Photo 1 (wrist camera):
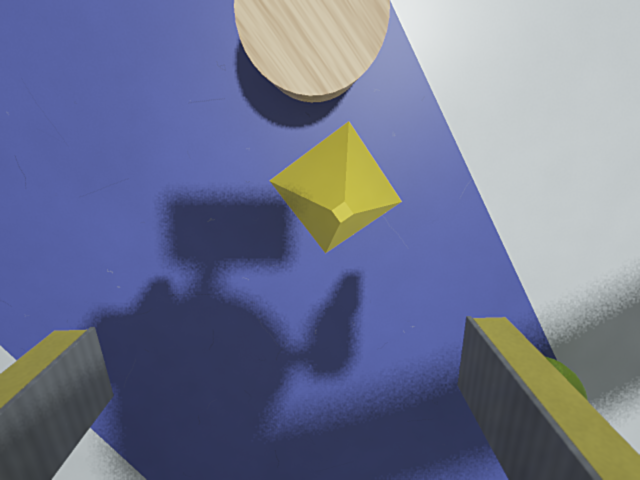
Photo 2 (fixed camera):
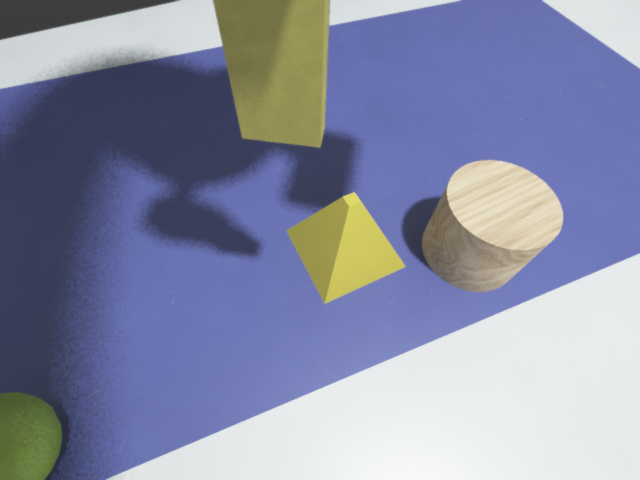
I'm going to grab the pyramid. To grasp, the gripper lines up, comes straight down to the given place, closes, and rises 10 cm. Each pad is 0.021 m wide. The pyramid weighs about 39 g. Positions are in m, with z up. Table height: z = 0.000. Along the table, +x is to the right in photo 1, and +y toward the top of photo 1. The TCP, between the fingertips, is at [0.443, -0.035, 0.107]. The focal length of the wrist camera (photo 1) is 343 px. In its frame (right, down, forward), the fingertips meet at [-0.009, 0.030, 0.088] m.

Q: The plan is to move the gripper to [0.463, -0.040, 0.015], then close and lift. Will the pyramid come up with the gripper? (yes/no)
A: no

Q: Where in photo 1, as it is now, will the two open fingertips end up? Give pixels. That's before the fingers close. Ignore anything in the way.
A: [249, 251] and [426, 245]
